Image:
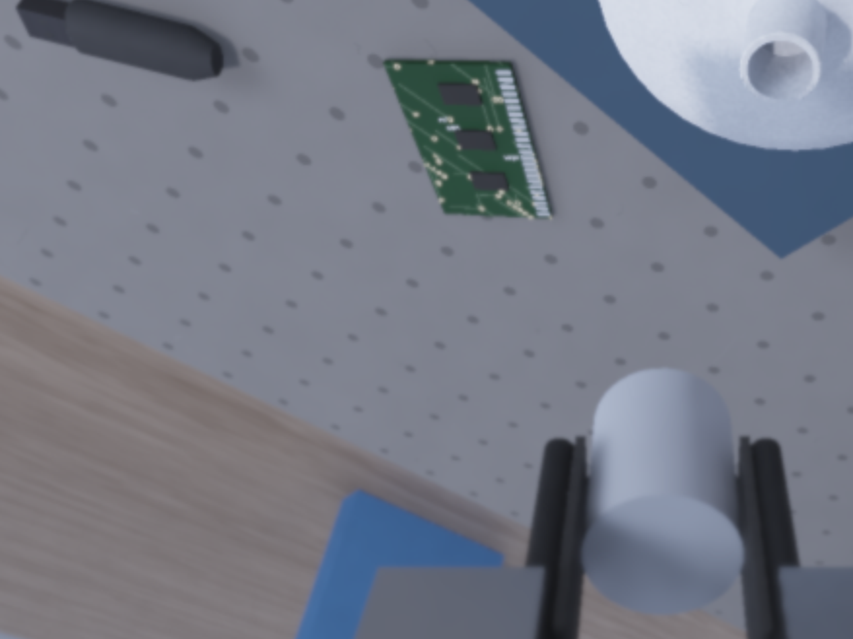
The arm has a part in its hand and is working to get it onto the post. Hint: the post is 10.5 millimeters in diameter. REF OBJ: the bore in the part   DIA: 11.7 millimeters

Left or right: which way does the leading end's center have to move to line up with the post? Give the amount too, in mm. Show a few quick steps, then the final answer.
Leading end at (662, 426), post at (780, 70)
Gap along the axis ≈ 54.0 mm
Pushed straight on, it lands at (724, 83)
Its miss has a component of 52.7 px left
Scale that way ≈ 7.63 px/mm
Offset = 52.7 / 7.63 = 6.9 mm
So: 6.9 mm right
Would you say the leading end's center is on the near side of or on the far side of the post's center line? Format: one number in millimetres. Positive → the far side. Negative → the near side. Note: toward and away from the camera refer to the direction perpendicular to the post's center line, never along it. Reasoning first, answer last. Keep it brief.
Leading end at (662, 426), post at (780, 70)
Gap along the axis ≈ 54.0 mm
Pushed straight on, it lands at (724, 83)
Its miss has a component of 20.6 px to the far side
Scale that way ≈ 6.68 px/mm
Offset = 20.6 / 6.68 = 3.1 mm
So: 3.1
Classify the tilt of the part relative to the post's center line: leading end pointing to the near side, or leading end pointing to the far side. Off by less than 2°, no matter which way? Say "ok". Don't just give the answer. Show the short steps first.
If it were straight, the part would be seen about 58° from end-on
It's seen about 34° from end-on
Its rear end leans 58 - 34 = 24° to the near side, so its leading end points to the far side
So: far side
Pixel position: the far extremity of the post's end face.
(773, 104)
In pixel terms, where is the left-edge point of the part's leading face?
(594, 419)
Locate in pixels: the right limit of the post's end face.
(820, 77)
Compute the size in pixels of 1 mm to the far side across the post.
6.8
